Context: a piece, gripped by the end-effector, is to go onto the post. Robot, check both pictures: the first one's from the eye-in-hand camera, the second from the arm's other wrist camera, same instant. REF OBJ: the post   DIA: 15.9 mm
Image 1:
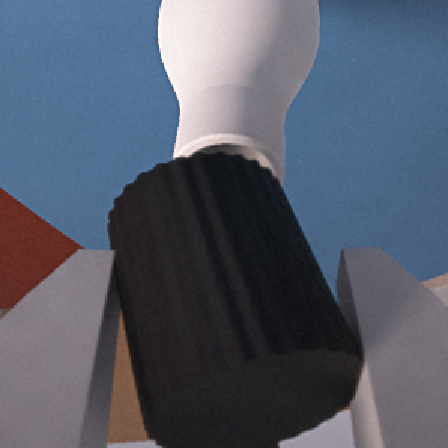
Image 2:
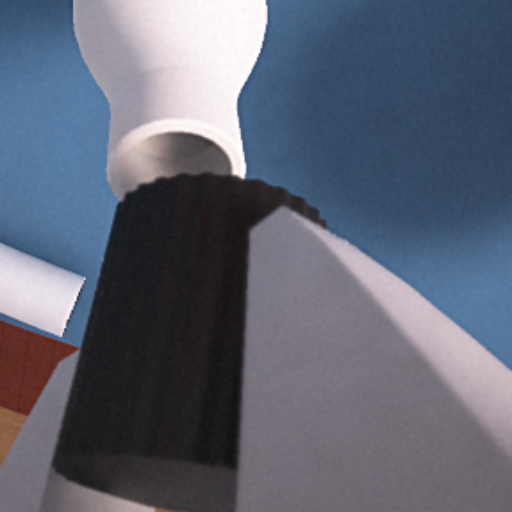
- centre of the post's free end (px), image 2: [176, 174]
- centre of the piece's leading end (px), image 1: [197, 217]
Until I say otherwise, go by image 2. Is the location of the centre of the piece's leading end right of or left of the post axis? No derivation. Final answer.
right
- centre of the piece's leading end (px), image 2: [221, 233]
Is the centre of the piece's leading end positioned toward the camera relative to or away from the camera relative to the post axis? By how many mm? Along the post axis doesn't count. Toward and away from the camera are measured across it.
toward, 0.3 mm
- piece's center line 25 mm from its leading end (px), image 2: [186, 459]
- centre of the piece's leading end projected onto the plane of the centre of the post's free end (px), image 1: [203, 161]
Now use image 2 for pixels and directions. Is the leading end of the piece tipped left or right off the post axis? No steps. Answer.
right
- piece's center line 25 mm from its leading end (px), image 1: [251, 385]
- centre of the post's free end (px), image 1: [228, 177]
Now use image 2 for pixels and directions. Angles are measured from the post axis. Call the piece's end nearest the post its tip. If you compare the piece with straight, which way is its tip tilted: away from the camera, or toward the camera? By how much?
Toward the camera, 13 degrees
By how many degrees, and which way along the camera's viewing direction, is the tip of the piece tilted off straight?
13° toward the camera
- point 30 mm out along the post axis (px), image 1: [213, 364]
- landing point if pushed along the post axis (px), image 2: [214, 170]
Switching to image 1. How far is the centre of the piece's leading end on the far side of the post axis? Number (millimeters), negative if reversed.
-2.7
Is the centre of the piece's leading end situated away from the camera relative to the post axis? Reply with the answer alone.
no
